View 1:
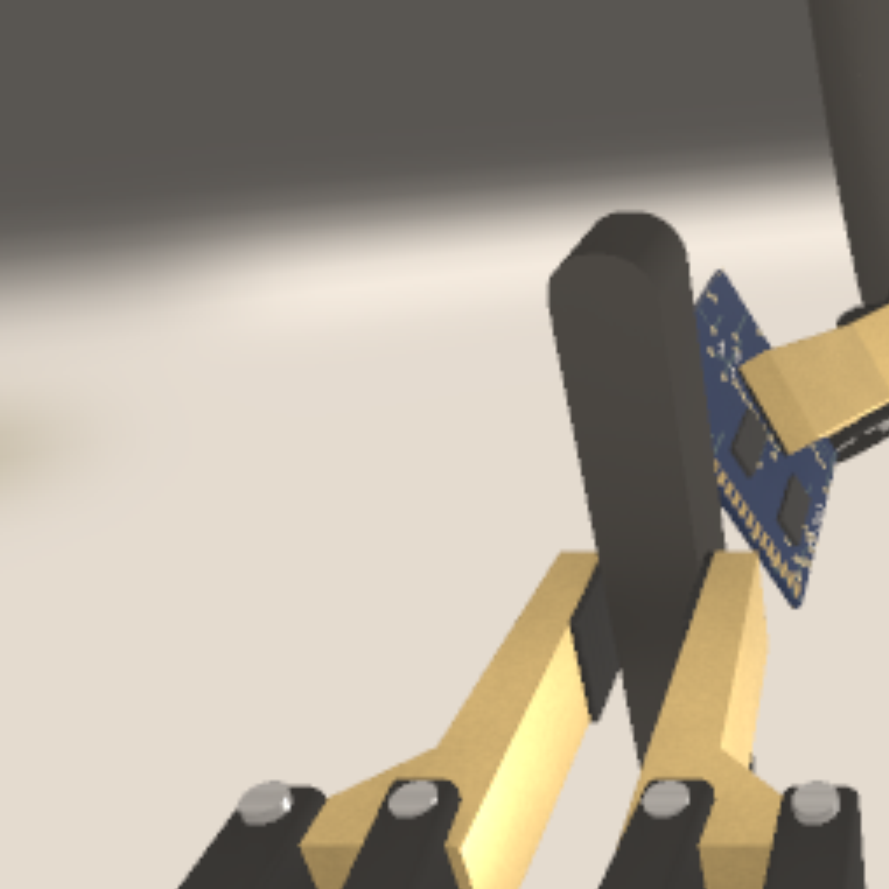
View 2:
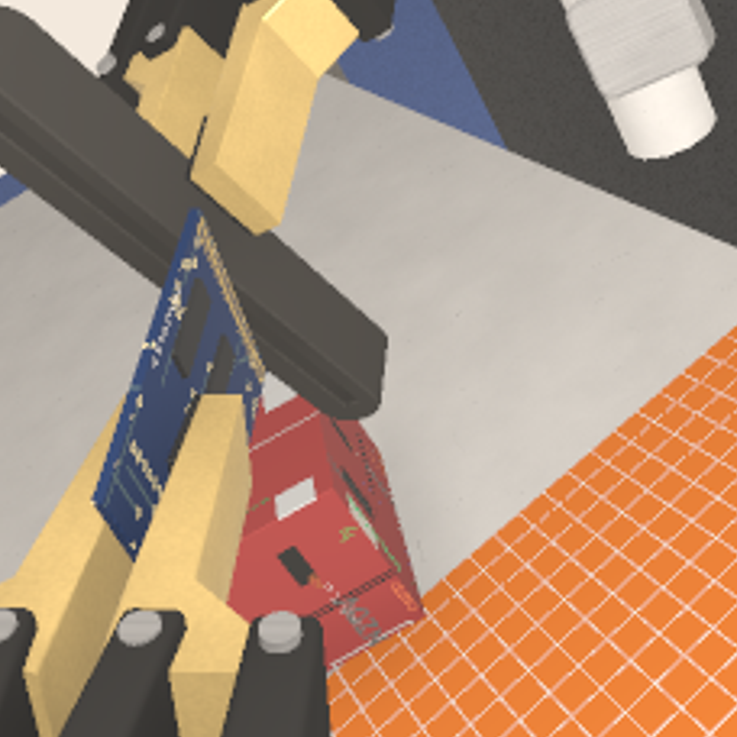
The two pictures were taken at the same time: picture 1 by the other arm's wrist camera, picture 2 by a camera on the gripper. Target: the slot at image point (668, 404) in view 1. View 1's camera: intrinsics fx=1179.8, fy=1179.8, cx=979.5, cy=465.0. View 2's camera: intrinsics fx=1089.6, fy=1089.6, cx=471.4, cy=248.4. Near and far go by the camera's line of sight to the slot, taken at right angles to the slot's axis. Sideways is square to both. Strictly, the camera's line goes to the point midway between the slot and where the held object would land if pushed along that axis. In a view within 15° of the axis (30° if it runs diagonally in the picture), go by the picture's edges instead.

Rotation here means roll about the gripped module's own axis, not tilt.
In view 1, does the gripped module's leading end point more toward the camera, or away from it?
toward
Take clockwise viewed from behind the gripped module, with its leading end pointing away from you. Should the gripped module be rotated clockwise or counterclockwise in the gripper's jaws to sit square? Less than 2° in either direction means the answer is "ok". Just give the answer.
clockwise
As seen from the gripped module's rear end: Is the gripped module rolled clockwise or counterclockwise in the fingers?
counterclockwise
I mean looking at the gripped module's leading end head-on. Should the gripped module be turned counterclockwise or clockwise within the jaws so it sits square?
counterclockwise
